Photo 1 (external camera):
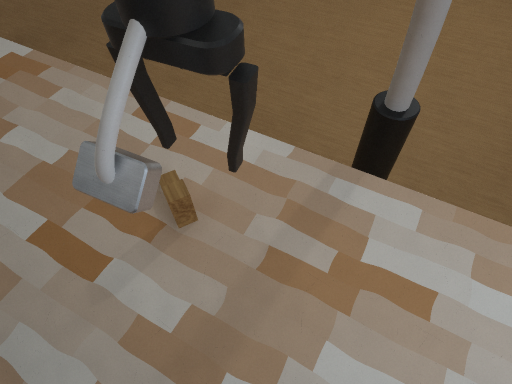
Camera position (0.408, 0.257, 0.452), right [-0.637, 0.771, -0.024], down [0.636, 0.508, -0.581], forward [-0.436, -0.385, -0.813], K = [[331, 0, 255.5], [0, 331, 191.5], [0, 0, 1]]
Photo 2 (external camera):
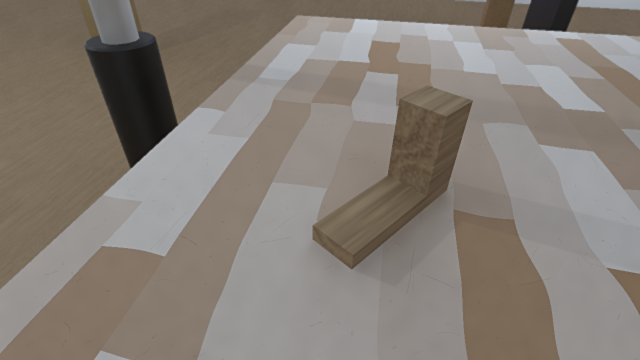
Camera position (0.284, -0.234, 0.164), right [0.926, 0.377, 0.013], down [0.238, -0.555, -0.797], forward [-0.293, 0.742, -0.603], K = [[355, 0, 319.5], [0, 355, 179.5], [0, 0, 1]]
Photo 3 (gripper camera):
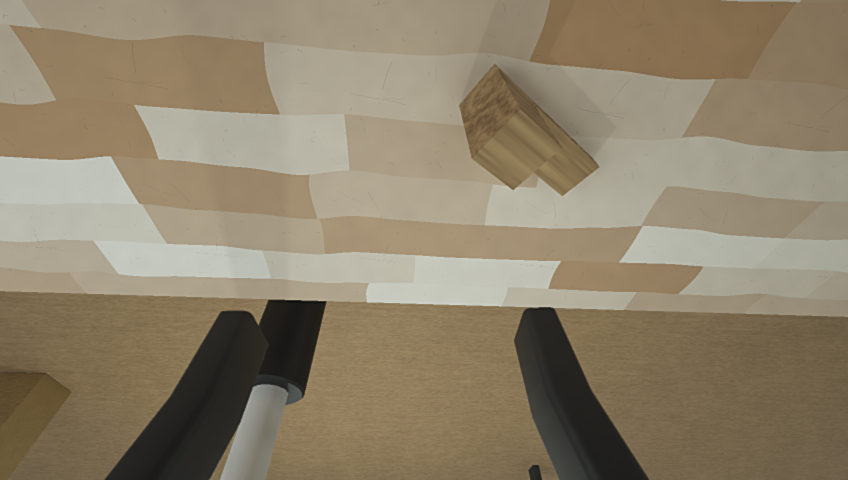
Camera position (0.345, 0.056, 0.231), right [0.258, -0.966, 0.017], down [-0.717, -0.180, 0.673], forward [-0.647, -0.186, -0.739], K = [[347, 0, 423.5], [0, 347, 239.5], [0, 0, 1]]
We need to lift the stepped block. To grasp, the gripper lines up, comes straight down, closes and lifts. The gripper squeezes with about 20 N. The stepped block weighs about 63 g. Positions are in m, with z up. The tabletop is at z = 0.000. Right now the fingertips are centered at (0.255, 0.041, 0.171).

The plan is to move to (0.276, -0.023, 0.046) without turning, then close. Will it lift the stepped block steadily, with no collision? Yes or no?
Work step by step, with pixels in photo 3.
Open fingertips: (451, 133) and (588, 132)
Their height above the table: 0.046 m
Way in: clear.
The fingers overlap it by 0.025 m from their tips.
Width at the pads: 0.044 m
Once gripped, the pads press on it head-on.
Weight: about 63 g
Center of mass: (517, 132), 0.016 m horizontally from the middle of where it's gripped
The pads can hold that.
Answer: Yes

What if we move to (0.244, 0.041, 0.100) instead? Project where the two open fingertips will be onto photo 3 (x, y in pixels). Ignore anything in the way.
(312, 213) and (476, 211)

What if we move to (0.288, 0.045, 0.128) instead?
(287, 161) and (523, 160)

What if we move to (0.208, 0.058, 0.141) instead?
(248, 324) and (423, 322)

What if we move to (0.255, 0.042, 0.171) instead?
(256, 329) and (514, 326)

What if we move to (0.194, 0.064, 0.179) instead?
(198, 426) and (400, 423)

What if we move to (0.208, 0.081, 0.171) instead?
(153, 385) and (365, 382)

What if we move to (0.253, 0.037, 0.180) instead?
(265, 362) and (534, 358)

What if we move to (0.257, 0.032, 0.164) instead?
(296, 309) and (540, 307)
